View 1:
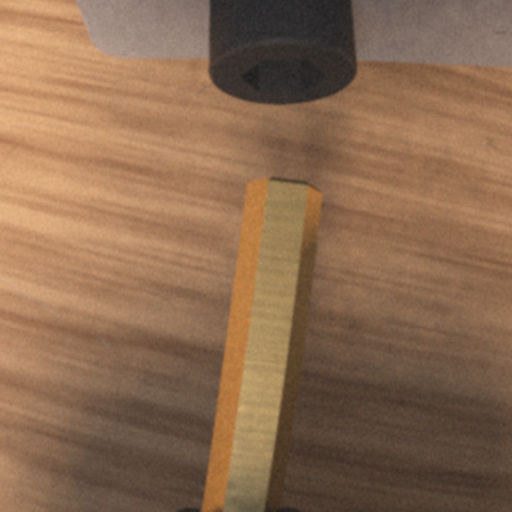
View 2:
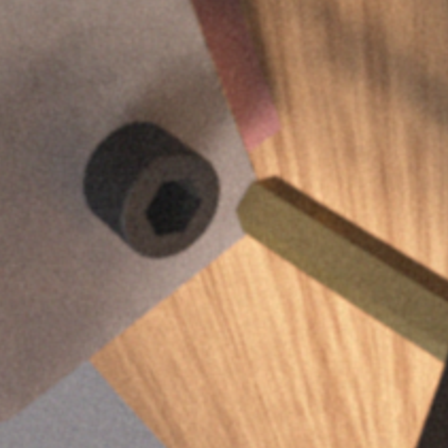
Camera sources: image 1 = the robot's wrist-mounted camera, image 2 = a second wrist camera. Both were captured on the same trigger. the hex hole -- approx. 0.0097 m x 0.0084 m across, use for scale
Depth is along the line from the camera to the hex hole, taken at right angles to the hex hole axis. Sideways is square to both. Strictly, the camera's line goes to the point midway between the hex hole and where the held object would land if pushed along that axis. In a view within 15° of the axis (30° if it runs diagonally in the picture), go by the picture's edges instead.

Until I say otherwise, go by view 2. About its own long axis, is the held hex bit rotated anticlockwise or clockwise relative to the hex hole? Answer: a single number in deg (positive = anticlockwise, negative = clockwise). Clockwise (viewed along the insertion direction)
0

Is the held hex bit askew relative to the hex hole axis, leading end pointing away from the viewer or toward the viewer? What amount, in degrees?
toward, 9°

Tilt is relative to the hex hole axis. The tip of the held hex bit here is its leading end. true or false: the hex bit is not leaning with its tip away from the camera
true

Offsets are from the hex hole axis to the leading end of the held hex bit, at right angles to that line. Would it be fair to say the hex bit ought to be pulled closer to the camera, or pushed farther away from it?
pulled
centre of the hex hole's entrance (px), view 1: (283, 77)
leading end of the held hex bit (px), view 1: (285, 184)
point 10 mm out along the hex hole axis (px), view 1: (285, 164)
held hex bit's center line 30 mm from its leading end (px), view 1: (251, 441)
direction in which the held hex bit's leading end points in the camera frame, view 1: [0.13, -0.97, 0.18]
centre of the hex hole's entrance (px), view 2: (173, 207)
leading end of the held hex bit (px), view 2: (256, 201)
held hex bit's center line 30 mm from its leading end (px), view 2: (430, 311)
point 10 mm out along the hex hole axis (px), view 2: (213, 239)
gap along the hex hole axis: 10.0 mm
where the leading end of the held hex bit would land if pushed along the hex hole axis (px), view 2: (214, 171)
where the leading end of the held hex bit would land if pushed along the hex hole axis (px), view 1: (283, 104)
